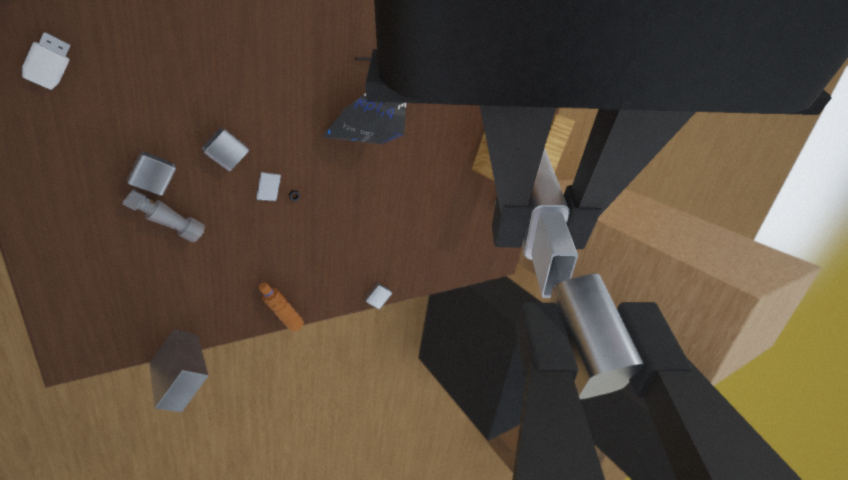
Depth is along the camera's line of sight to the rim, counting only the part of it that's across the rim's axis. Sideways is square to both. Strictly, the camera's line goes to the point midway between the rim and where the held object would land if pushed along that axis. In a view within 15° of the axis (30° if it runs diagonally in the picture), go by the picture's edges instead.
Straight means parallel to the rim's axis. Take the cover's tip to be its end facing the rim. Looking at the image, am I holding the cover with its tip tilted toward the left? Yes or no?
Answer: Yes
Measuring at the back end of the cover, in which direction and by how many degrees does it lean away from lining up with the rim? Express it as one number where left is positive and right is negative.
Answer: -6°
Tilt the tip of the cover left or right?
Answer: Right
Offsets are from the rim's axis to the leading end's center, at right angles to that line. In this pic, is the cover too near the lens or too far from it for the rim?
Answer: Too near
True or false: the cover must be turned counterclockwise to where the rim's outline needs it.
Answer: False
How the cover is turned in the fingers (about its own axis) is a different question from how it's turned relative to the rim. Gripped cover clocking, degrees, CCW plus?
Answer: +8°
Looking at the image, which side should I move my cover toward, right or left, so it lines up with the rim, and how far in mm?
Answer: Left, 1.6 mm
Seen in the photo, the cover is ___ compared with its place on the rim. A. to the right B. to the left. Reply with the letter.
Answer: A
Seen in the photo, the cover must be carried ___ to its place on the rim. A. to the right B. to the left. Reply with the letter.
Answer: B
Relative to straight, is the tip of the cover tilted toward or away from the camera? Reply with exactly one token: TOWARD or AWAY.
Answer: TOWARD
